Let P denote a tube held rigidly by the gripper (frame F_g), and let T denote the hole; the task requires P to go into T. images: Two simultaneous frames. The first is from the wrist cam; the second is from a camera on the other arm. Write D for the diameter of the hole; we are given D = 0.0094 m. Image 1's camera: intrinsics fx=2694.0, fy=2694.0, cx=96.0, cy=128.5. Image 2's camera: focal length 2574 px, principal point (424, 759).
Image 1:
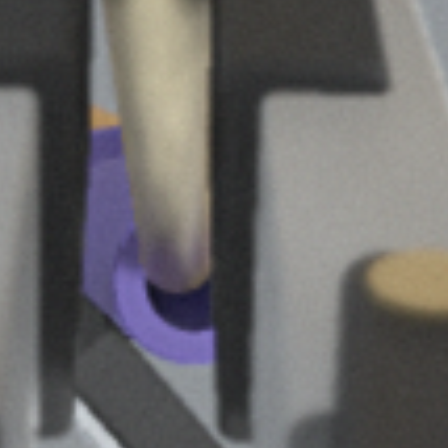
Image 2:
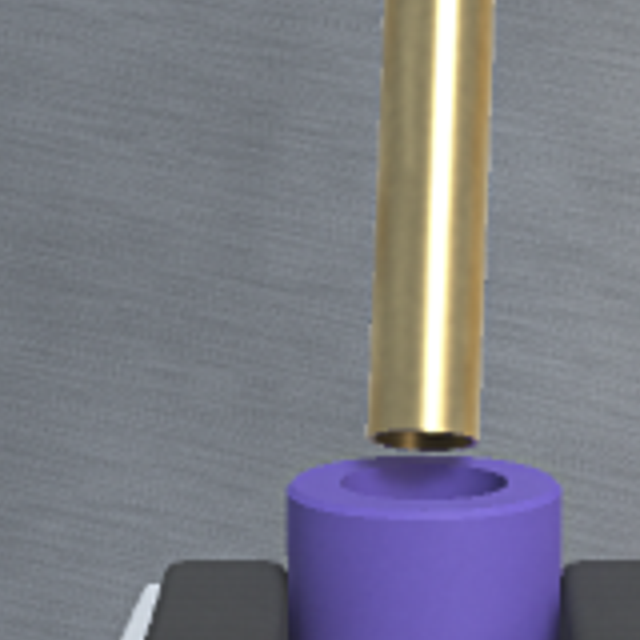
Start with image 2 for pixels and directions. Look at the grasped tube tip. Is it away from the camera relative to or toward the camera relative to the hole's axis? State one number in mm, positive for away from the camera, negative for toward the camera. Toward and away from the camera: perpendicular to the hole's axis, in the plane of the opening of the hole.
3.2
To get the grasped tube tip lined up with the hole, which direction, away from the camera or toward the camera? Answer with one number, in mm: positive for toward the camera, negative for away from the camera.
3.2
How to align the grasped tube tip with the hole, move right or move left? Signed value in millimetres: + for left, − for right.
-0.1
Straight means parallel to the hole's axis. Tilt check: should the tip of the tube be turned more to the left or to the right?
right
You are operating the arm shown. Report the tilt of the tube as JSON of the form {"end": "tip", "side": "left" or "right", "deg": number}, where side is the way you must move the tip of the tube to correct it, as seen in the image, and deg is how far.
{"end": "tip", "side": "right", "deg": 2.2}
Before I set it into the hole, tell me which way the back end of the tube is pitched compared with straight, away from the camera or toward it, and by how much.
Away from the camera by 22.2°
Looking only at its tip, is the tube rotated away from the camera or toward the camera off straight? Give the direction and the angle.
Toward the camera, 22.2°
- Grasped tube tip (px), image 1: (177, 256)
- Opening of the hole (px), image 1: (196, 279)
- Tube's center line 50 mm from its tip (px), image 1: (167, 130)
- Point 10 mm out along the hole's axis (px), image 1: (222, 297)
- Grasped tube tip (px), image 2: (422, 440)
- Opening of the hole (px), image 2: (424, 481)
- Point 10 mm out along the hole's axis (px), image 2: (424, 300)
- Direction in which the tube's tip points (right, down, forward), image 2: [-0.04, 1.00, -0.07]
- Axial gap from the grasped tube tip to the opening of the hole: 1.7 mm
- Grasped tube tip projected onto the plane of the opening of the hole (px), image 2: (422, 469)
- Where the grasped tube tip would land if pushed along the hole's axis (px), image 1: (173, 253)
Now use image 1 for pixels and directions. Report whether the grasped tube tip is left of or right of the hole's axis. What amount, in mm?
Left, 2.1 mm
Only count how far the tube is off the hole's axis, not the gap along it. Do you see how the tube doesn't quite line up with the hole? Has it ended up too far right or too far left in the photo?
It's ended up too far left.
